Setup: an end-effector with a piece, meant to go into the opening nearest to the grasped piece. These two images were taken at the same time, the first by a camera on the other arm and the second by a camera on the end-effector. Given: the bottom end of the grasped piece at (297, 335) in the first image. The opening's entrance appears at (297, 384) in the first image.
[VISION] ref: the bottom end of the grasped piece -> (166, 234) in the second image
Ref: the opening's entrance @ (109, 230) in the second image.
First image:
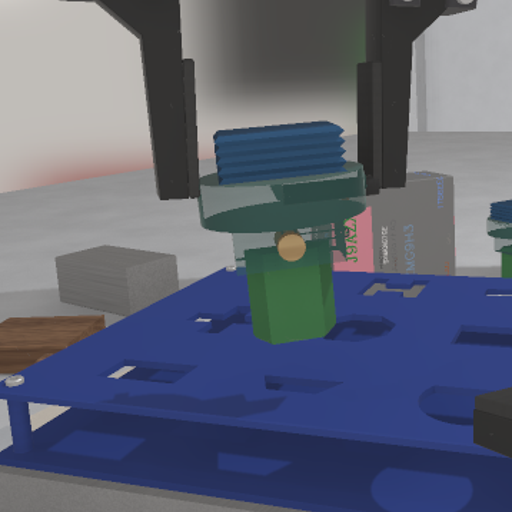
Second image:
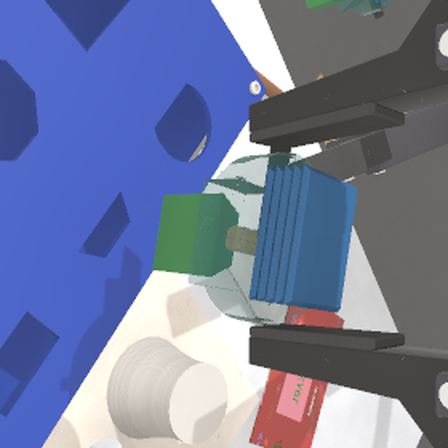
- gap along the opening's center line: 16.1 mm
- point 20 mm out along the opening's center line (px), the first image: (292, 310)

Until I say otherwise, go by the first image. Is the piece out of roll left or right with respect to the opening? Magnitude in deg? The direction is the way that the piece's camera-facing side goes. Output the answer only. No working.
right, 30.3°

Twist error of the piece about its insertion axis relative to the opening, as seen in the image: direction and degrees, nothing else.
counterclockwise 30.3°
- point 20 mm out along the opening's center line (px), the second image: (153, 229)

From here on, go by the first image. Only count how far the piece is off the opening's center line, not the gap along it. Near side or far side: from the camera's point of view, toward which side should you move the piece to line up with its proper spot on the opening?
Far side

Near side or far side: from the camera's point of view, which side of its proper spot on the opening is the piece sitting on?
Near side
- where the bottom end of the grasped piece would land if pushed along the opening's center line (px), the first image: (301, 397)
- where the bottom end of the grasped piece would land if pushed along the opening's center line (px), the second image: (131, 234)

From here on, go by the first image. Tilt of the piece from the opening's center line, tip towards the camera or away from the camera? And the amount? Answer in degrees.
away, 1.2°

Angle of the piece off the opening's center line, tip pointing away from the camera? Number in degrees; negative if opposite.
1.2
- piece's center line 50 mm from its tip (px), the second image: (323, 242)
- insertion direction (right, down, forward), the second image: [-0.66, -0.04, 0.75]
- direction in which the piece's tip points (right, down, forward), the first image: [0.07, 0.98, 0.20]
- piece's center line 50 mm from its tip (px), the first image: (276, 131)

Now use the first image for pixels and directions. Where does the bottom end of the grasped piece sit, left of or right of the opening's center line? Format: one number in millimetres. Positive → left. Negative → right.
-0.8

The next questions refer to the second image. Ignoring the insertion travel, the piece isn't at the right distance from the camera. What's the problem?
It's too far from the camera.

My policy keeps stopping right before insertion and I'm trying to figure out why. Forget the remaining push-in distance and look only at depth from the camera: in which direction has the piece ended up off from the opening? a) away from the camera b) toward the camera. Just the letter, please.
a

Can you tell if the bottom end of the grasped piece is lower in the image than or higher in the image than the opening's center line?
lower

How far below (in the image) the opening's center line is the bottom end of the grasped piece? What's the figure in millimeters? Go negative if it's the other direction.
1.5
